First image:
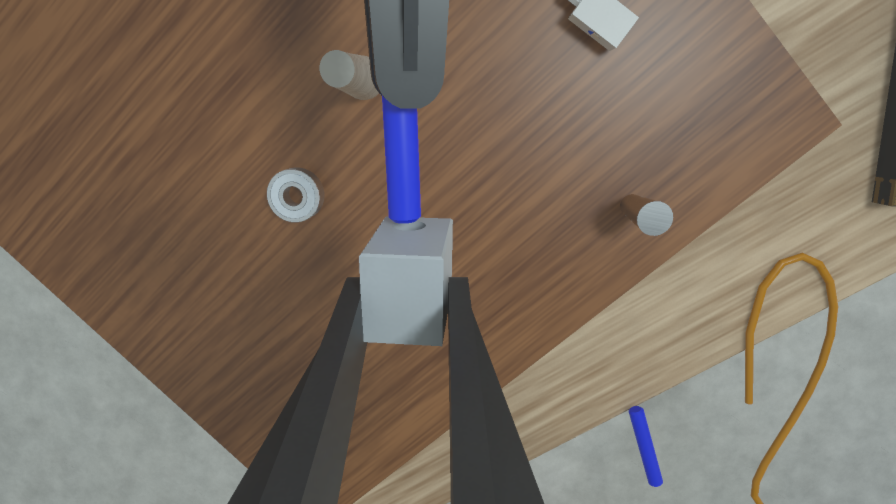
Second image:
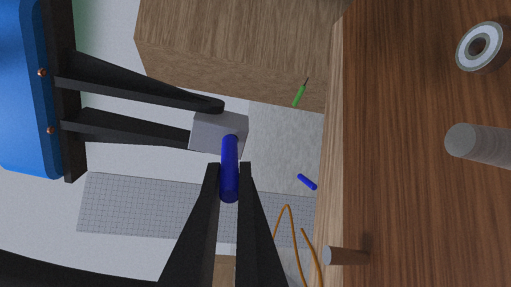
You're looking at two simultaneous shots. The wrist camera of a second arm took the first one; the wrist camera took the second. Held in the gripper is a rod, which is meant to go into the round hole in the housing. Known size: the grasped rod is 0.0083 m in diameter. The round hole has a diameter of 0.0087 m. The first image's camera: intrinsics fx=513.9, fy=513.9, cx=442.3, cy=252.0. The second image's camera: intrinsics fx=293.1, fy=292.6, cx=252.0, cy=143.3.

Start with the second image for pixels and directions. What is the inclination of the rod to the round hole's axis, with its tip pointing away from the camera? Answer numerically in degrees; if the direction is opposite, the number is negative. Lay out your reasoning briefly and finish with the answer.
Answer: If it were straight, the rod would be seen about 27° from end-on
It's seen about 25° from end-on
Its rear end leans 27 - 25 = 2° toward the camera, so its tip points away from the camera
Answer: +2

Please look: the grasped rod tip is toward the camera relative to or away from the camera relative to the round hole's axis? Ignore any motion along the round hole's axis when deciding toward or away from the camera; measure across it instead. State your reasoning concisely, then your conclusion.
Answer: The second image: tip at [229, 140], round hole at [231, 141]
The first image: tip at [405, 220], round hole at [409, 225]
Let g be the gap along the axis, d the offset away from the second image's camera, and s the offset to the right in the second image
s ≈ -0.8 mm
In the second image it looks -0.2 mm out along the axis: 0.46 g + 0.89 d + 0.01 s = -0.2
In the first image it looks 1.3 mm out along the axis: 0.95 g + 0.3 s = 1.3
Solving: g = 1.6 mm, d = -1.1 mm
Answer: Toward

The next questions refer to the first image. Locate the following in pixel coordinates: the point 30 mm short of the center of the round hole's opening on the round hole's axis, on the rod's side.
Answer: [407, 106]

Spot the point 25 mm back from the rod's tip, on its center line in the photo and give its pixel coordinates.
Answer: [400, 120]

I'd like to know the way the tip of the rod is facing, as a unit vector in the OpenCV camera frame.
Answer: [0.02, 0.95, 0.31]

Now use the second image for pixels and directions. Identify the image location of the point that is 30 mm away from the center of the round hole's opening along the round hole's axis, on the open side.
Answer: [228, 170]

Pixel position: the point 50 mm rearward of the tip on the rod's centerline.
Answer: [229, 195]

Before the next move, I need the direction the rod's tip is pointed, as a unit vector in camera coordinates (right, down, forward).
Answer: [-0.07, -0.44, 0.90]

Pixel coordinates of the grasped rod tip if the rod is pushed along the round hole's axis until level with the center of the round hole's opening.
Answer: [229, 139]

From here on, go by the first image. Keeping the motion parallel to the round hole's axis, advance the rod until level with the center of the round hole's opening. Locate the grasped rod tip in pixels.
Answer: [405, 226]

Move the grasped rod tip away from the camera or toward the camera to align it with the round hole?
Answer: Away

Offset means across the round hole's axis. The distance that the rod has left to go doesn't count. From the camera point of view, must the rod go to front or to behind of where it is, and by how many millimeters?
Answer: To behind, 0.8 mm

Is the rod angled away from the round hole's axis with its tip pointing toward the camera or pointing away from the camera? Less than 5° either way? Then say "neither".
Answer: neither

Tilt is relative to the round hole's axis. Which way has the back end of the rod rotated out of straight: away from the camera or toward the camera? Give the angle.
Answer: Away from the camera, 3°
